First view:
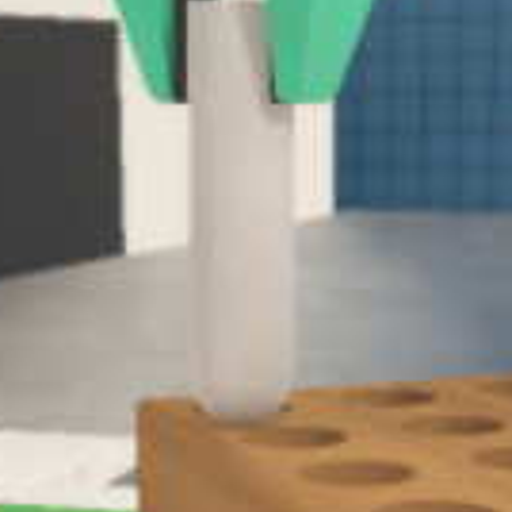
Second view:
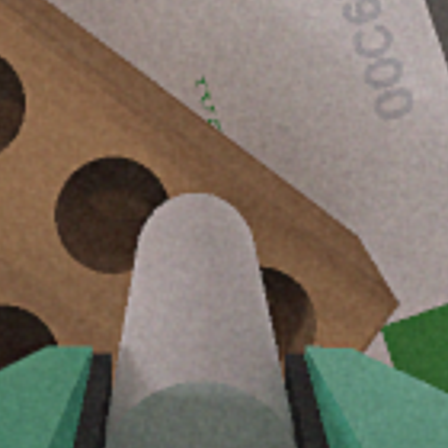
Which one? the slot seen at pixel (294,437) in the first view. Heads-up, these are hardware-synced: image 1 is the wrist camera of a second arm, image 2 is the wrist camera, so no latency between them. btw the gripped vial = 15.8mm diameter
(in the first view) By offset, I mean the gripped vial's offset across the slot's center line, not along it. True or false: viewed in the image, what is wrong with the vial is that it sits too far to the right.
False

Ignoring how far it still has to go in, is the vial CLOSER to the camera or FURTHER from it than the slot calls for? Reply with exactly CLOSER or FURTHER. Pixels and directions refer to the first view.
FURTHER

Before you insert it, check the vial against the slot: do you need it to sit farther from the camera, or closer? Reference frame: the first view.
Closer

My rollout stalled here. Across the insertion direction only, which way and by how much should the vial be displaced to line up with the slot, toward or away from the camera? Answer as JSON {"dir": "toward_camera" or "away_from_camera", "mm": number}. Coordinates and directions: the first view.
{"dir": "toward_camera", "mm": 9}
